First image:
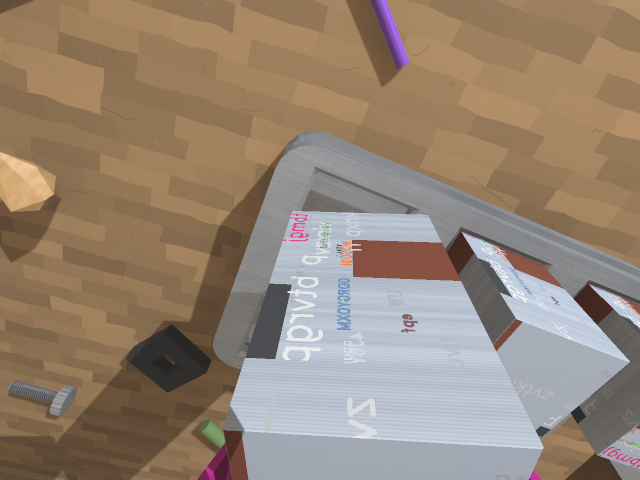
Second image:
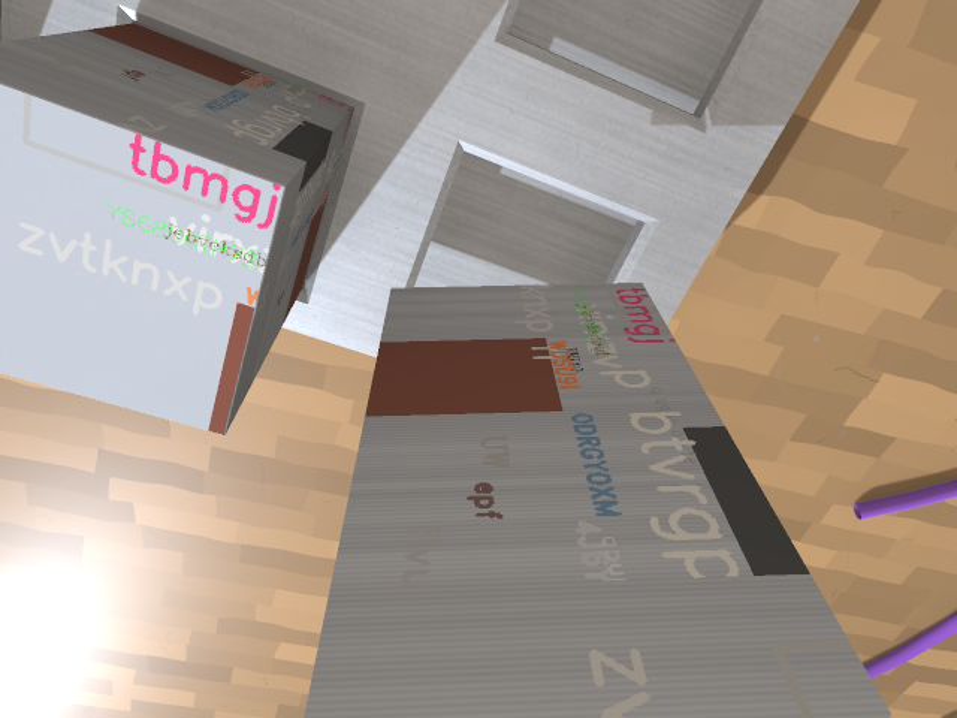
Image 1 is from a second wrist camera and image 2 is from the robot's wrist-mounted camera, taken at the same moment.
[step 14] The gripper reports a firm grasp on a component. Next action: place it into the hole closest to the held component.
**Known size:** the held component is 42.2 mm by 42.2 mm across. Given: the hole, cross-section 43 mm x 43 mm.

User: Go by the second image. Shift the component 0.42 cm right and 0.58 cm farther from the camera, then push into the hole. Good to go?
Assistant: Not yet. That move goes the wrong way. Roll the component 22.0° clockwise, as seen from its back end. Move the component 0.42 cm right and 0.58 cm closer to the camera. Then push it straight in.

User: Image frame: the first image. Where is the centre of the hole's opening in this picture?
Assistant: [344, 235]

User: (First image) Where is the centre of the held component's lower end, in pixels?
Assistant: [356, 269]

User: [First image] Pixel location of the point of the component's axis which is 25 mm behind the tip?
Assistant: [358, 317]

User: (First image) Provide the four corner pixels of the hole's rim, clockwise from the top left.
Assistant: [317, 172], [412, 211], [367, 288], [282, 256]

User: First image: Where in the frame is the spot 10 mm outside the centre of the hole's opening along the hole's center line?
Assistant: [344, 246]

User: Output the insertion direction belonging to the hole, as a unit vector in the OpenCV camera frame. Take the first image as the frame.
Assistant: [0.05, -0.48, 0.88]

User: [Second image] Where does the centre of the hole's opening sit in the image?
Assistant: [519, 278]

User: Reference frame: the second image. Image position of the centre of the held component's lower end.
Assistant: [514, 389]

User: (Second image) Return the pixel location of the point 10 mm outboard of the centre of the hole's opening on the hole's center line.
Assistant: [522, 296]

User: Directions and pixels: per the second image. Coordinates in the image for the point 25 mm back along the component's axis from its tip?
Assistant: [527, 480]

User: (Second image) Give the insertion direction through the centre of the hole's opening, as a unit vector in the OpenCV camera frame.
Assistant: [-0.02, -0.51, 0.86]

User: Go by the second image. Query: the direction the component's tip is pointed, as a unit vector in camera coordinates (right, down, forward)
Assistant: [-0.04, -0.52, 0.85]

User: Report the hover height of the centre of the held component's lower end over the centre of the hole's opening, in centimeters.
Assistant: 3.70

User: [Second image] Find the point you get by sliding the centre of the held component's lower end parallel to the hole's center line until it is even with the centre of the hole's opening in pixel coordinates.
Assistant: [504, 303]

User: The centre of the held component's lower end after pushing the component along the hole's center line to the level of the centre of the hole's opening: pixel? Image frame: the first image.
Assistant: [352, 222]

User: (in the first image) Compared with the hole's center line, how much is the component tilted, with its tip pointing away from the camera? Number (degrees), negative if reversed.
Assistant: 0.9

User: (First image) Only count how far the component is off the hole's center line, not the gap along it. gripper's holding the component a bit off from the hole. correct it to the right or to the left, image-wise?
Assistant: to the left
